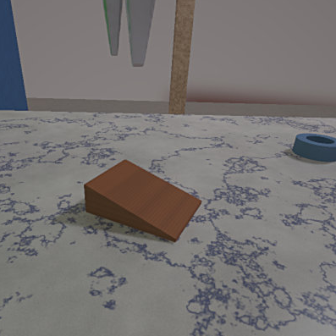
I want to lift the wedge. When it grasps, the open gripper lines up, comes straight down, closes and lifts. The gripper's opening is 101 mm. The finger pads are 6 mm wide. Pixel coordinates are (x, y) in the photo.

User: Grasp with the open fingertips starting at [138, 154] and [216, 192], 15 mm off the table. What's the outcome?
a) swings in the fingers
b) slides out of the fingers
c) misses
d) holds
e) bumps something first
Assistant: c
